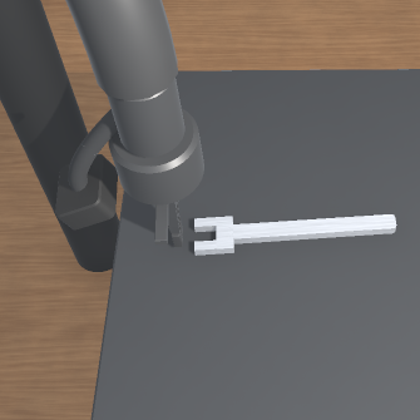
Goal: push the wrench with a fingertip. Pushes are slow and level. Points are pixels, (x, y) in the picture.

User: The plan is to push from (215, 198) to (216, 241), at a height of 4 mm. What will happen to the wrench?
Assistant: It slides, and turns counterclockwise by about 15° (seen from above).
